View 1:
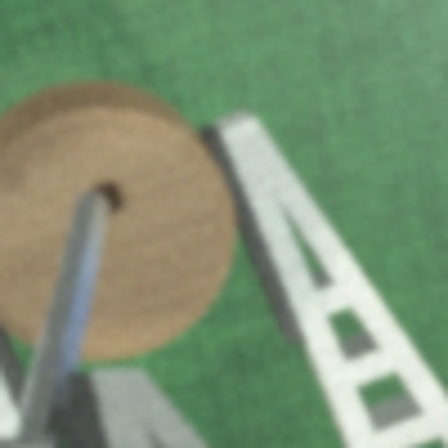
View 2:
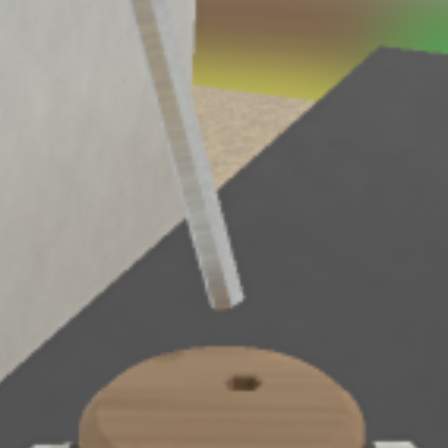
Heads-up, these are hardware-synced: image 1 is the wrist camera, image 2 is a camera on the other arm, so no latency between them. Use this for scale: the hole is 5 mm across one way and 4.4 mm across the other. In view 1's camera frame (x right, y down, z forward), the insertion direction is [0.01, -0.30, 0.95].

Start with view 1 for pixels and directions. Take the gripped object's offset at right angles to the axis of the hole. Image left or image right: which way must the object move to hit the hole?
Image right
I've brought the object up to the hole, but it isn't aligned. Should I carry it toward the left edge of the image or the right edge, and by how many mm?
The right edge, 2 mm
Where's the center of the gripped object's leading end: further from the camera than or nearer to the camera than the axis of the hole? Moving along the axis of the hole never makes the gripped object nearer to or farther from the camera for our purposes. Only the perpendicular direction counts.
Nearer
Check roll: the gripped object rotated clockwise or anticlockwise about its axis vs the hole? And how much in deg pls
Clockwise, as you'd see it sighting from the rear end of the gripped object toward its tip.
Unclear from this view: somewhere between 18.0 degrees clockwise and 14.0 degrees anticlockwise. A closer look or another angle would help.
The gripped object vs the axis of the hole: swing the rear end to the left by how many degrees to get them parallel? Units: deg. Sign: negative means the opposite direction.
-12.7
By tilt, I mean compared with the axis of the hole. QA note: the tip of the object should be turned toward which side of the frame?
Left
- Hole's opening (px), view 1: [106, 199]
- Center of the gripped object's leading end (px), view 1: [91, 206]
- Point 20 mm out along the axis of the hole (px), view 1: [127, 259]
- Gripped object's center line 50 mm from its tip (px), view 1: [38, 437]
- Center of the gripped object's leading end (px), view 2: [227, 302]
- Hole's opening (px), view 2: [242, 381]
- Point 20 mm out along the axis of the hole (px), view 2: [241, 237]
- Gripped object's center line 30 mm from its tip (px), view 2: [167, 77]
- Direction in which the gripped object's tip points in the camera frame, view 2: [0.25, 0.88, 0.40]
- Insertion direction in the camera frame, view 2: [0.03, 0.91, 0.41]
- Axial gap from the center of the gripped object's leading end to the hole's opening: 10 mm
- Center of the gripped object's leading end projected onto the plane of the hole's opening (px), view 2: [228, 367]
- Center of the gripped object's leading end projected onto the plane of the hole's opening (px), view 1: [83, 180]
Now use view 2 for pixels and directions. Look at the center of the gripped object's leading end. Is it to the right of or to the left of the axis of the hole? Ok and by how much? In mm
Left, 2 mm
